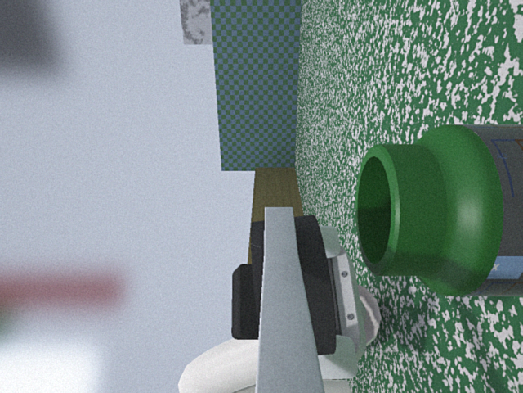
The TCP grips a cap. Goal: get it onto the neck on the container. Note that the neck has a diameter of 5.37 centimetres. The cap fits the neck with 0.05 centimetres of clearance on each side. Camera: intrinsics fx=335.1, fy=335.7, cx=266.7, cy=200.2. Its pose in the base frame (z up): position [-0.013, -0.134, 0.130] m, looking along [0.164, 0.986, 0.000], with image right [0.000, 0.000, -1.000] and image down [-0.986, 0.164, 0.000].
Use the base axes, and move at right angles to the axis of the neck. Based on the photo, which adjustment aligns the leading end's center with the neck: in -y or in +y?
-y
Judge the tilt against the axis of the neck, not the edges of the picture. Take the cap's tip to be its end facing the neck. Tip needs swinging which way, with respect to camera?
Away from the camera.
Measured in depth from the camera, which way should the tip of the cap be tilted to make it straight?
Away from the camera
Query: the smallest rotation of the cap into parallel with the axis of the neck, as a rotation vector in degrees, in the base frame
[3, 7, 0]
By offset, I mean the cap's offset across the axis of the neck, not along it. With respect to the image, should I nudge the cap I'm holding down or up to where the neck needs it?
up
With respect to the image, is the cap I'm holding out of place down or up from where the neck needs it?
down
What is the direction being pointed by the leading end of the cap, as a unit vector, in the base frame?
[0.11, -0.04, -0.99]
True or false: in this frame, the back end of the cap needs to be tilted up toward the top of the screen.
True
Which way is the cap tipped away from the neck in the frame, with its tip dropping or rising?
rising
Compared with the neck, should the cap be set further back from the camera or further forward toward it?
Further forward
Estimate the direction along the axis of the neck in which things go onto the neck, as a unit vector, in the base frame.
[0.00, 0.00, -1.00]
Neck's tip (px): (371, 209)
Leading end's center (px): (322, 280)
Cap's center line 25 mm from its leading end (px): (265, 287)
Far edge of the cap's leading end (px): (315, 274)
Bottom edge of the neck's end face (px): (374, 273)
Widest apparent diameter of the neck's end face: 126 px
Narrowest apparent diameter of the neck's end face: 40 px
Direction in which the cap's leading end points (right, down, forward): [0.99, -0.12, -0.02]
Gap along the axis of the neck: 19 mm
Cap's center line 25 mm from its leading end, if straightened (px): (265, 280)
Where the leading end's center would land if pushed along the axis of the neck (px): (365, 280)
